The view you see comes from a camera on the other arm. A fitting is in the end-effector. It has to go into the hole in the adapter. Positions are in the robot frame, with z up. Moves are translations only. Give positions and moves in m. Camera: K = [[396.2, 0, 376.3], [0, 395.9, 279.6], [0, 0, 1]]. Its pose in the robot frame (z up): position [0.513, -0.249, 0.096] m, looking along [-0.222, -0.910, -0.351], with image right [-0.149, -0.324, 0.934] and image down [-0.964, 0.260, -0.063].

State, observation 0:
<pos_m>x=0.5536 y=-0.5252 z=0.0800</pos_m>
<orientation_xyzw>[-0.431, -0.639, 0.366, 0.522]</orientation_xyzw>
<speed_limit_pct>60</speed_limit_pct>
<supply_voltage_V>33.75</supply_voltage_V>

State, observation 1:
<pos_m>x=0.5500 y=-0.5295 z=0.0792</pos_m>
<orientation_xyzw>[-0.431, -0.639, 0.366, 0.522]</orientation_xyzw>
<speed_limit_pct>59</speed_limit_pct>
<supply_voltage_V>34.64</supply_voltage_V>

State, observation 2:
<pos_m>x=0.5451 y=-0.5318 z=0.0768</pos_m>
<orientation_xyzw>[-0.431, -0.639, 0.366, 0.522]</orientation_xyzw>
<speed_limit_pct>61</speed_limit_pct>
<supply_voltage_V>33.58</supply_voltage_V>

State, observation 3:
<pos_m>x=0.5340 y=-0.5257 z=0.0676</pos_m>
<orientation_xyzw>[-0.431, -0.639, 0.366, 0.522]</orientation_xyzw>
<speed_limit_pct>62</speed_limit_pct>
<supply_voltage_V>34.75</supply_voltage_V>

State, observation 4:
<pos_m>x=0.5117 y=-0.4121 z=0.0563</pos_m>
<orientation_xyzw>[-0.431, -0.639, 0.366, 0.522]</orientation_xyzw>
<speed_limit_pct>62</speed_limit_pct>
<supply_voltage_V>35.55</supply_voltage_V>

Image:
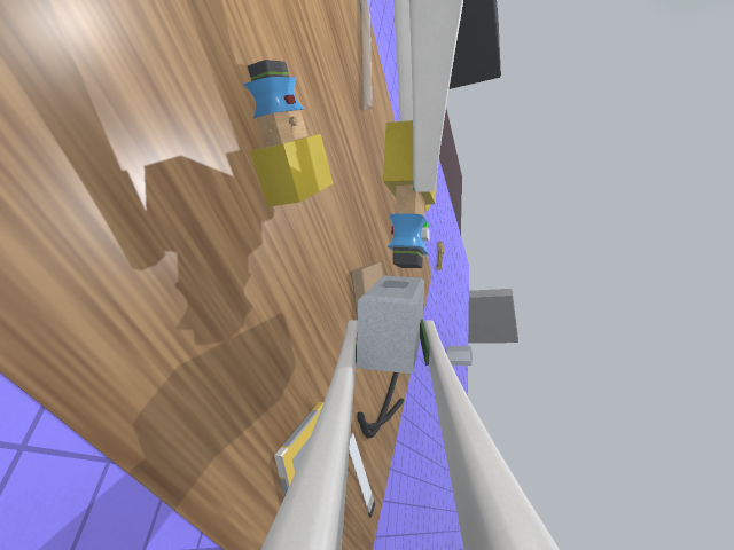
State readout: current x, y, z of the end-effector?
x=0.5117 y=-0.4121 z=0.0563
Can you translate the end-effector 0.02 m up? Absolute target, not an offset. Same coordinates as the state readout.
x=0.5117 y=-0.4121 z=0.0763
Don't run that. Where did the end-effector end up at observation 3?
x=0.5340 y=-0.5257 z=0.0676
